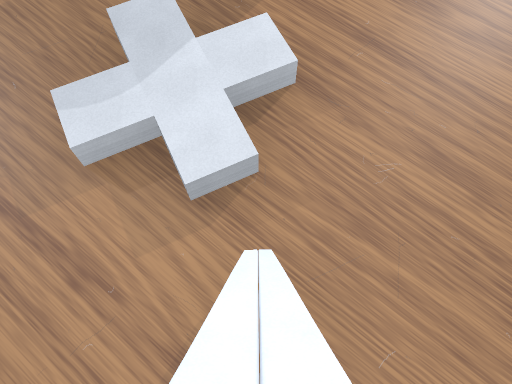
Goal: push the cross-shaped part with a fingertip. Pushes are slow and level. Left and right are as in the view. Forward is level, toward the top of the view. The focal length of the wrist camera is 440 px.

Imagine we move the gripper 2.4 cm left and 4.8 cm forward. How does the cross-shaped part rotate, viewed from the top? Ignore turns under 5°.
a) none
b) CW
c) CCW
a

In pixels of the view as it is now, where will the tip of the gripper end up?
(197, 143)
